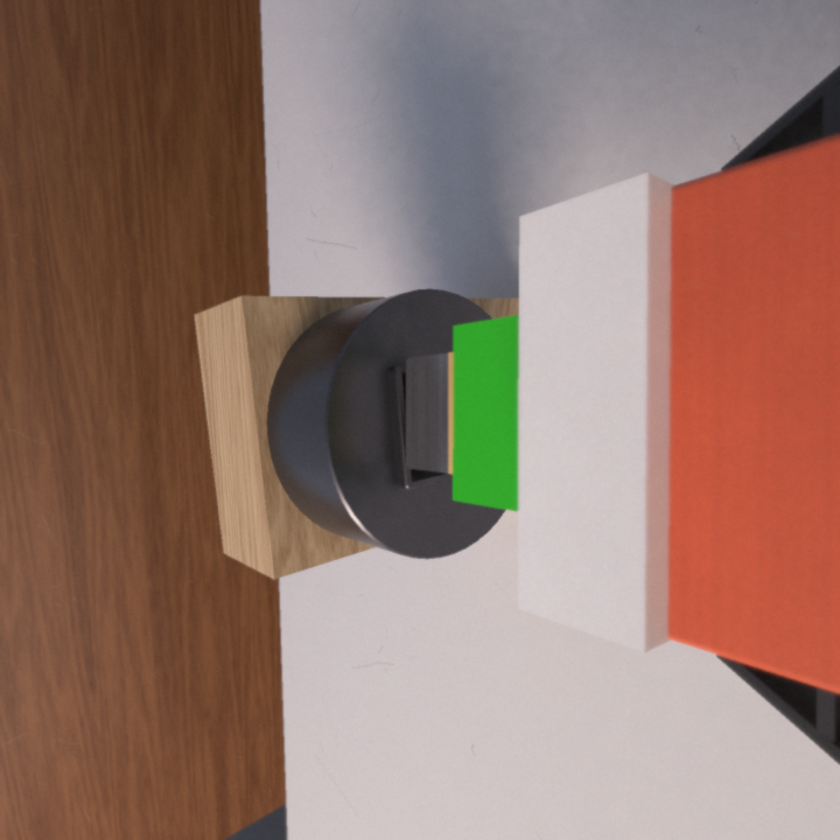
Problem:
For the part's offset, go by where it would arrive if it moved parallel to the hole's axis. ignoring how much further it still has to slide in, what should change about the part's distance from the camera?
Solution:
make it farther
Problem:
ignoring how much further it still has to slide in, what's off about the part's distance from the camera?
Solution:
it's too close
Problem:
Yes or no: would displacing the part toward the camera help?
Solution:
No
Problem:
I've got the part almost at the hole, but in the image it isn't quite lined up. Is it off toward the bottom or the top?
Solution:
top
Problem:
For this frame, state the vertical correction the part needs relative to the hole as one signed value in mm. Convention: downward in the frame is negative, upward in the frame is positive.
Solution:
-2.5 mm
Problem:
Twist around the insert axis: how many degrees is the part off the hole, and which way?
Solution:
7°, clockwise
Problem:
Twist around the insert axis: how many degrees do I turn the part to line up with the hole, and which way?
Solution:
7°, counterclockwise
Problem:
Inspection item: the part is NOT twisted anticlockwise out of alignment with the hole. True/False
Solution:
True
